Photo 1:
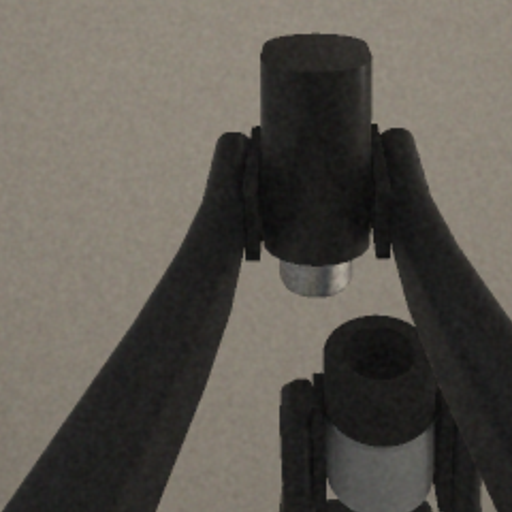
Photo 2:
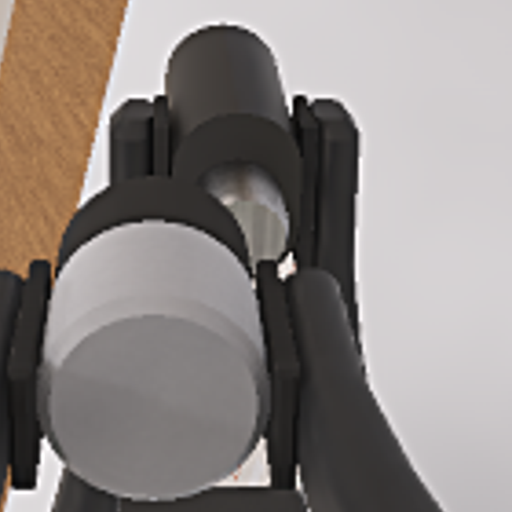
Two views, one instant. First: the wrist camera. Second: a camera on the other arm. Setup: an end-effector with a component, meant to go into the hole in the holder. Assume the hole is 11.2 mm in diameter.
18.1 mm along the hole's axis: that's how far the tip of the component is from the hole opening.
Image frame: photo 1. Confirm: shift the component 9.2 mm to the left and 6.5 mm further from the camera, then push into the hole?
Not yet. That move goes the wrong way. Swing the component's back end 7° nearer to the camera, pivoting on its leading end. Move the component 9.2 mm to the right and 6.5 mm further from the camera. Then push it straight in.
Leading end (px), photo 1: (316, 279)
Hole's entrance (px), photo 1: (379, 352)
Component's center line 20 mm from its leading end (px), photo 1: (315, 144)
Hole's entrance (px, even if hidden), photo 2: (153, 263)
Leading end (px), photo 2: (242, 239)
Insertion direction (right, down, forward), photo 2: [0.00, 0.30, -0.95]
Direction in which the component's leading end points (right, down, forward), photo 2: [0.02, 0.41, -0.91]
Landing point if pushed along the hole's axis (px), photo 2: (255, 322)
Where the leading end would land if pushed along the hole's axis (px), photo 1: (319, 383)
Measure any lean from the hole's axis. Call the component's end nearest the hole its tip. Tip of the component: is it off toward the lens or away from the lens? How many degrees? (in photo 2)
Away from the lens, 7°
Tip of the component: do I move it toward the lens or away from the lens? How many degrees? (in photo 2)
Toward the lens, 7°
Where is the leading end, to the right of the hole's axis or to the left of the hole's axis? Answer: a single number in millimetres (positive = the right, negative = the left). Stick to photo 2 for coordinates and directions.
8.9
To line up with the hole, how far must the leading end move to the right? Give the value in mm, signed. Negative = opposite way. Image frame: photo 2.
-8.9
